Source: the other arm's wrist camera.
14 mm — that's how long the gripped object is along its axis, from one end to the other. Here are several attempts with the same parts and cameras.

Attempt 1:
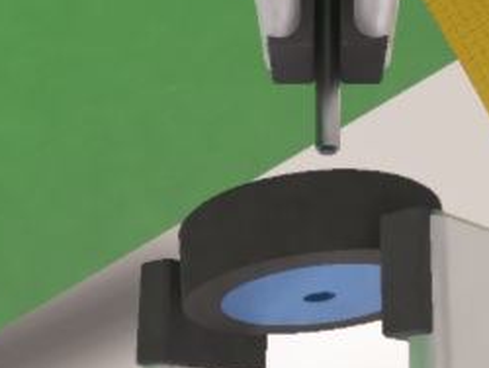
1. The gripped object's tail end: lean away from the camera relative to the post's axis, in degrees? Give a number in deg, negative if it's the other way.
-6

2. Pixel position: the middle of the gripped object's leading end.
[310, 222]

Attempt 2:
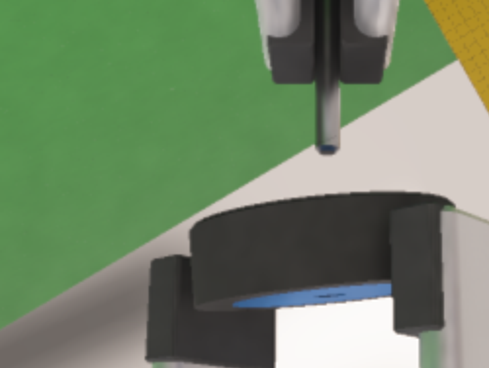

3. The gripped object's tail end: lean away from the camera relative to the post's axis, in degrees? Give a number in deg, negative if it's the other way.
6

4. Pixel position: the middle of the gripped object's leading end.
[321, 216]

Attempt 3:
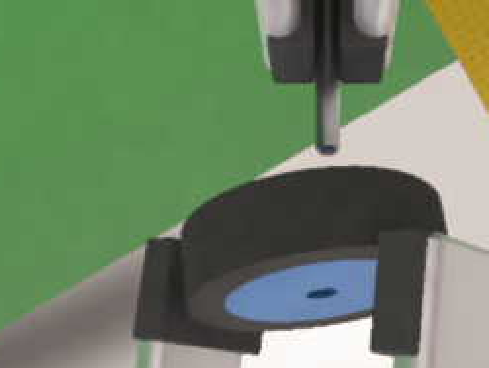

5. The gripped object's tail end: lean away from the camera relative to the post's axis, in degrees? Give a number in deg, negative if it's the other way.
-6

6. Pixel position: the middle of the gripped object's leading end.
[311, 218]

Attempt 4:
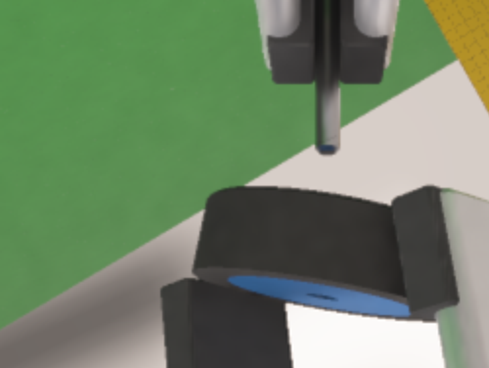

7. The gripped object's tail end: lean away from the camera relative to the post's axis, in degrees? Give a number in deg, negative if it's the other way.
4

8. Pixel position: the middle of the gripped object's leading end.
[335, 220]

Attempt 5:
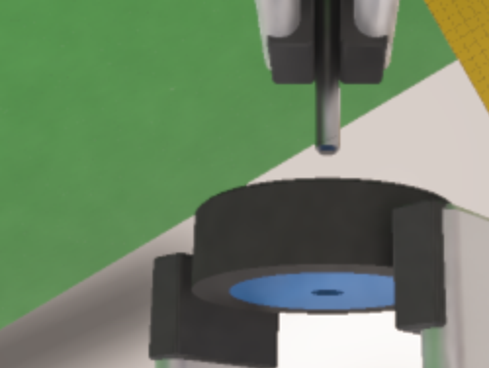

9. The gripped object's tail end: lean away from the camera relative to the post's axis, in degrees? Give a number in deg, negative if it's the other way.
0

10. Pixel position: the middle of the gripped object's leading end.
[327, 214]

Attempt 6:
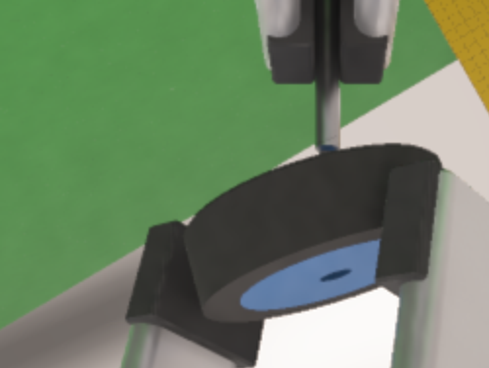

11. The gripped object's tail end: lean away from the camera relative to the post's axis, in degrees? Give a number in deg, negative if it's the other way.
-2

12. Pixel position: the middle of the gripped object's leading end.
[312, 200]

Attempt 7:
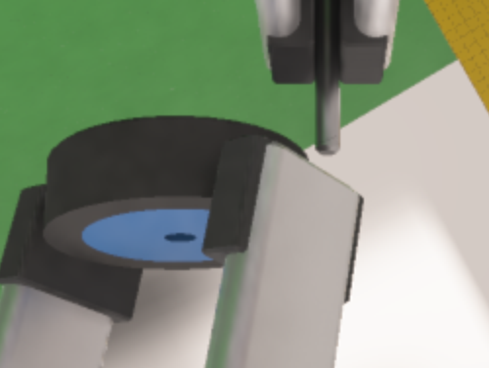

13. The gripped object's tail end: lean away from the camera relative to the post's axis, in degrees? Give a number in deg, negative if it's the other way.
-2

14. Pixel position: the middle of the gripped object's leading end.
[180, 163]

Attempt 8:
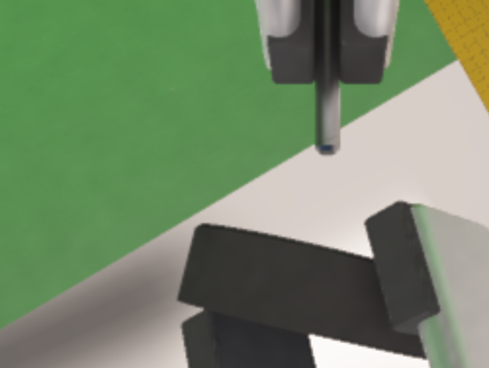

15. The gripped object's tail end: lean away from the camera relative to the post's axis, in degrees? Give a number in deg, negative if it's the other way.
10

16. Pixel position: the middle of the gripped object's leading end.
[323, 253]
